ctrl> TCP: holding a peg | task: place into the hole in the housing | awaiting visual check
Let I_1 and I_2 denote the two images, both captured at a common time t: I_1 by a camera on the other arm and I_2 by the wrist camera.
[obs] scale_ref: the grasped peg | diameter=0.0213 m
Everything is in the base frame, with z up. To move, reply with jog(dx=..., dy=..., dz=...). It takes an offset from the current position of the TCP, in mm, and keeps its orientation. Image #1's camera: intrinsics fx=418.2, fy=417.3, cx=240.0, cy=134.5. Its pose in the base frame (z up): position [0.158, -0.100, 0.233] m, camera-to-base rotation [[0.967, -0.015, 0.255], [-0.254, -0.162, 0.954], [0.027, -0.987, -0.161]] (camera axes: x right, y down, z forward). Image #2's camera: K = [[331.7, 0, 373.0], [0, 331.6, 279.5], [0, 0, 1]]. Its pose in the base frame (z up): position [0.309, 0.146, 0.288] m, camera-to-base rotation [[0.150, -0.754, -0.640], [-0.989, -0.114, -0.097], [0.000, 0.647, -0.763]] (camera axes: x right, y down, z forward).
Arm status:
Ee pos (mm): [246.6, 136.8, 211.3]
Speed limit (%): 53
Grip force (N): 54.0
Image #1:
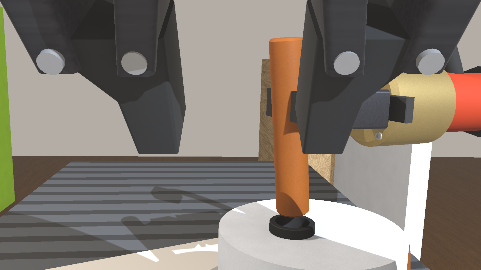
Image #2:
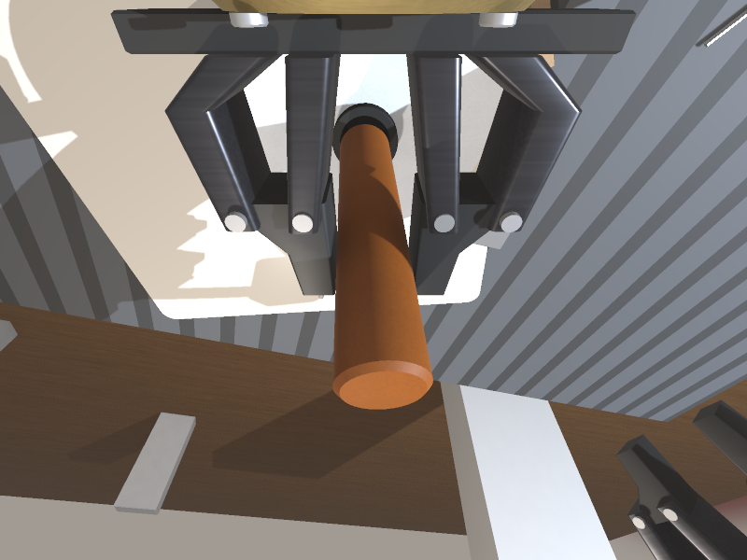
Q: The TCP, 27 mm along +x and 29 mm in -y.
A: jog(dx=27.0, dy=-29.0, dz=0.0)
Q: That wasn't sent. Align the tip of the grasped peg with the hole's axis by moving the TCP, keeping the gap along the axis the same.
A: jog(dx=-0.1, dy=-0.1, dz=0.0)
